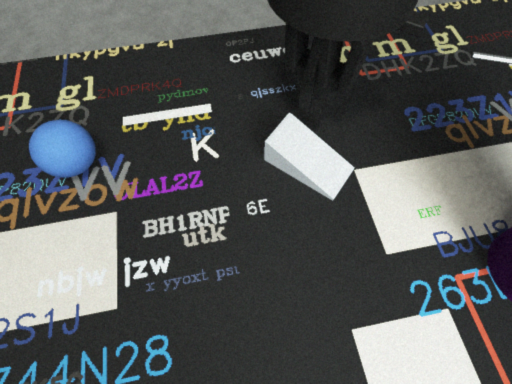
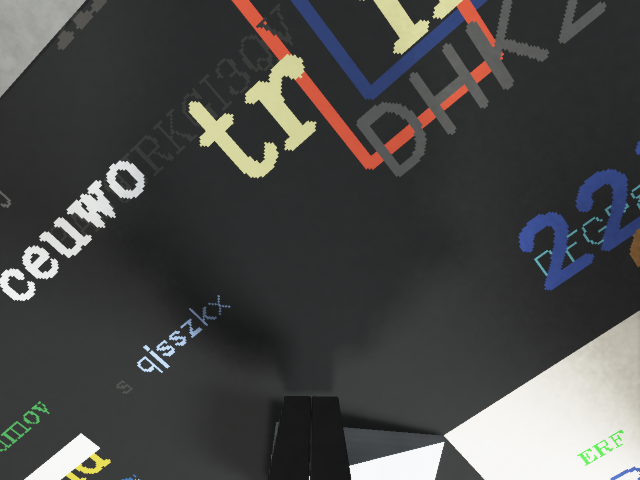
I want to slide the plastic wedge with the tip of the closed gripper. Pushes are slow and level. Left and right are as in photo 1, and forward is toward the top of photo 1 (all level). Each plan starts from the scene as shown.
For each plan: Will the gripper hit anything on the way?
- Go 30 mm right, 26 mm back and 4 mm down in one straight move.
No.
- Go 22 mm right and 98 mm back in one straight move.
Yes.
